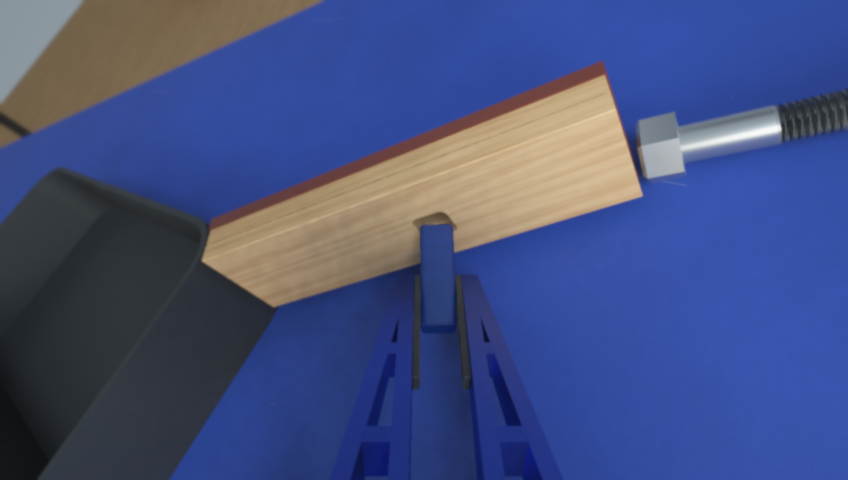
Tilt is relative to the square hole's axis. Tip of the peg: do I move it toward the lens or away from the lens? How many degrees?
Away from the lens, 12°
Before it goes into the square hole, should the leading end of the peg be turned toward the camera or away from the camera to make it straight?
away
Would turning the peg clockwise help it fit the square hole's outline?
No.
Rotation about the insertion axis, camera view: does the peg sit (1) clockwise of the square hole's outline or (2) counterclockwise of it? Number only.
1
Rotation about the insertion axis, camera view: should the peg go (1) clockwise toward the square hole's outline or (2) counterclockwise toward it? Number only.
2
